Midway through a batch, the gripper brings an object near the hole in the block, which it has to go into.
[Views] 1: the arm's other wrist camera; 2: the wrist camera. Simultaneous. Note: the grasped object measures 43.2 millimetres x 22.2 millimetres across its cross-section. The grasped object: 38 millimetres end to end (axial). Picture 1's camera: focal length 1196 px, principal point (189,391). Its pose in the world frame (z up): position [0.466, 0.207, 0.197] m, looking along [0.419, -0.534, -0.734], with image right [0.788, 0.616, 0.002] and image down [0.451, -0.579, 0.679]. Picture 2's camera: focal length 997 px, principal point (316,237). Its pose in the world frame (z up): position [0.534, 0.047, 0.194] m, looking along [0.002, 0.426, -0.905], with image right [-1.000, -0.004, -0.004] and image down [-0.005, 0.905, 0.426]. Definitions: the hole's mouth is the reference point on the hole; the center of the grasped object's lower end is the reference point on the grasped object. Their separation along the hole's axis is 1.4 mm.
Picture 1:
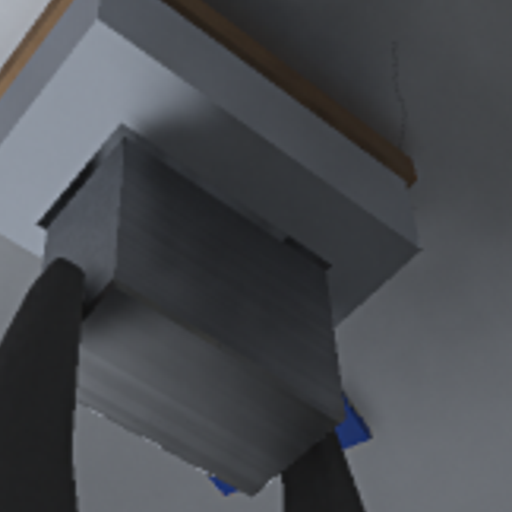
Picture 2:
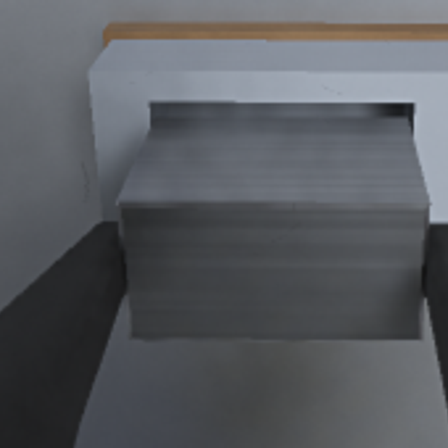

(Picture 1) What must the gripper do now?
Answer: It's lined up and straight, so guide it straight in.
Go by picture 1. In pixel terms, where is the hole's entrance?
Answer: (186,245)
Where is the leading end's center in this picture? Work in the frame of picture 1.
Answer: (188,247)
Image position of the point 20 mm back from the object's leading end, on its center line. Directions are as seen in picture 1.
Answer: (188,321)
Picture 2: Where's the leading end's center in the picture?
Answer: (282,176)
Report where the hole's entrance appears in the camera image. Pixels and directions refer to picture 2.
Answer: (282,169)
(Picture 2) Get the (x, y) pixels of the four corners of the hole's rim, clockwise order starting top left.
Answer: (149,101), (414,102), (408,233), (158,232)
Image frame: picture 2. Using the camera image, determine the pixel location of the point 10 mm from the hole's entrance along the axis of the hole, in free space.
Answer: (280,191)
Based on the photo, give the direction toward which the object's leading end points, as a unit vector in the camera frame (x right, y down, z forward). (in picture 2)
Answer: [0.00, -0.43, 0.90]
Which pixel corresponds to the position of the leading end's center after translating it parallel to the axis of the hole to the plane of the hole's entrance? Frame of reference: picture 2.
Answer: (282,173)
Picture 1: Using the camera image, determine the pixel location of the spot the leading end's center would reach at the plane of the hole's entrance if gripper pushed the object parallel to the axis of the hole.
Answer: (188,242)
